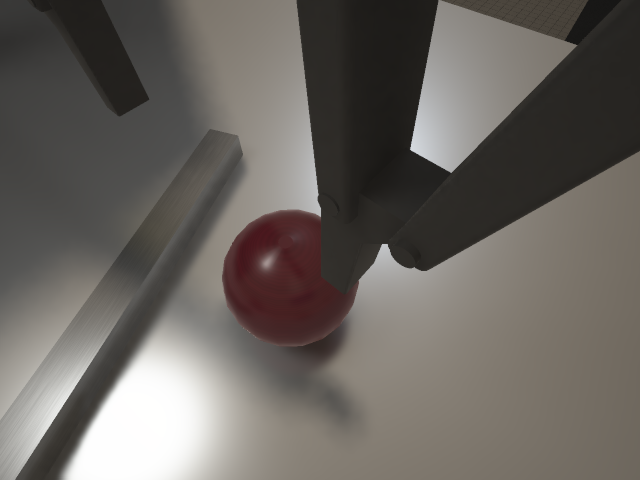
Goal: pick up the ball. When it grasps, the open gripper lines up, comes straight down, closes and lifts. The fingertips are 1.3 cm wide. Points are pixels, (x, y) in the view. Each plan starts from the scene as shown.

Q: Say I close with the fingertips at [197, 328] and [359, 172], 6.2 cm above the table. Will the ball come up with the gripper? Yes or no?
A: No

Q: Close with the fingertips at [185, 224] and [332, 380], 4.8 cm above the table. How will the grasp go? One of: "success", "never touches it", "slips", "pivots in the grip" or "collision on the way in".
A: slips

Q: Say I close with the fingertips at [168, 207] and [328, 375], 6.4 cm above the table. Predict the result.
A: The fingers miss it, and close on air.

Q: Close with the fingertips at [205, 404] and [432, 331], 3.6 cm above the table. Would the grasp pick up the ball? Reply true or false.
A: false

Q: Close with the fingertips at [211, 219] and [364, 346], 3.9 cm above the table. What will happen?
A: It's held firmly, and lifts cleanly.

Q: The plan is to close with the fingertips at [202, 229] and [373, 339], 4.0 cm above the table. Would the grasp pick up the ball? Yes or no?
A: Yes

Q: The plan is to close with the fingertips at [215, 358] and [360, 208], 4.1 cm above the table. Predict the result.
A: It's held firmly, and lifts cleanly.

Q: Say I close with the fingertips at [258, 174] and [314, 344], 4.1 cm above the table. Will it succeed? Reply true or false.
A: true
